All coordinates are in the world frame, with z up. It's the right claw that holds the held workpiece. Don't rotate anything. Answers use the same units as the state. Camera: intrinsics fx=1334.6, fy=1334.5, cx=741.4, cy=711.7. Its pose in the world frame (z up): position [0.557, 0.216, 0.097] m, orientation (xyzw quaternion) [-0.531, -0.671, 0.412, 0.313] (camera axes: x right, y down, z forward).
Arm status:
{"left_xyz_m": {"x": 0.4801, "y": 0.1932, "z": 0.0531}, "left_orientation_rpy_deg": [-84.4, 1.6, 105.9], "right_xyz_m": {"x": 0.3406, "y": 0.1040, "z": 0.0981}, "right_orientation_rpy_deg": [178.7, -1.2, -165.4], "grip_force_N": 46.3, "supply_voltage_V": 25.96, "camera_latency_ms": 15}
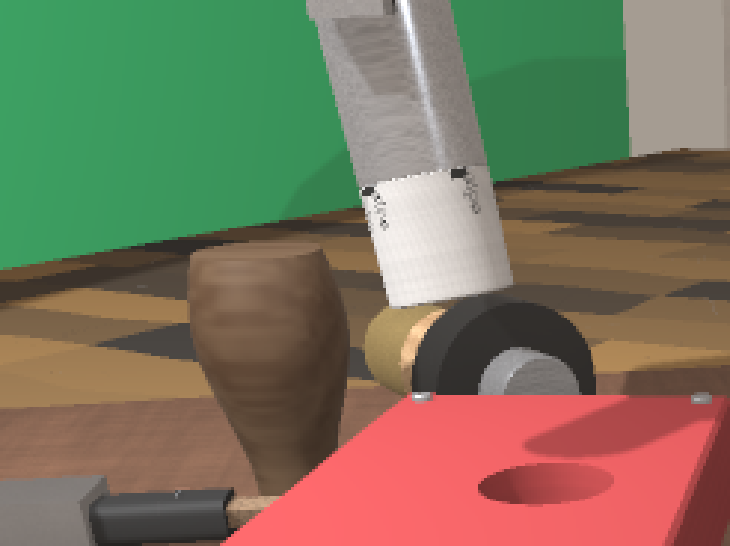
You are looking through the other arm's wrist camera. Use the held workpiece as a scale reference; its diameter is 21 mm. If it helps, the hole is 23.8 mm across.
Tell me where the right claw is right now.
{"x": 0.3406, "y": 0.1040, "z": 0.0981}
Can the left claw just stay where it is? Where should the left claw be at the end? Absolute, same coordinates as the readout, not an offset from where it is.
{"x": 0.4801, "y": 0.1932, "z": 0.0531}
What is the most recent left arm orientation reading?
[-84.4, 1.6, 105.9]
